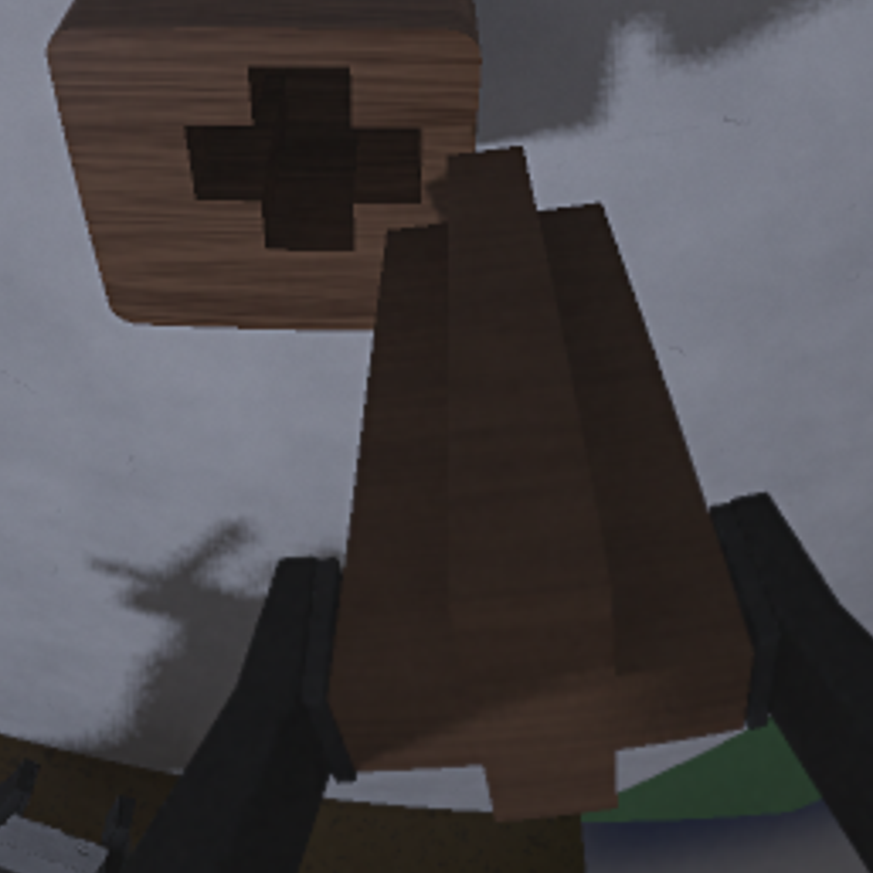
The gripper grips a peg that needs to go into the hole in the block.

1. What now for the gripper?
Tilt the peg's tail end 2.4 degrees to the right and 16.4 degrees away from the viewer, pivoting on its leading end. Turn it 10.2 degrees clockwise, as seen from its tail end. Shift the peg 0.033 m to the left and 0.008 m toward the viewer. Then slide it straight in.
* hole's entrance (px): [304, 165]
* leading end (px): [498, 249]
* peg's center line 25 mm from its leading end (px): [507, 328]
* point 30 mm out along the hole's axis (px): [287, 293]
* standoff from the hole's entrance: 0.011 m
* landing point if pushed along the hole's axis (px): [493, 204]
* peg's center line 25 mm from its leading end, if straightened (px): [510, 365]
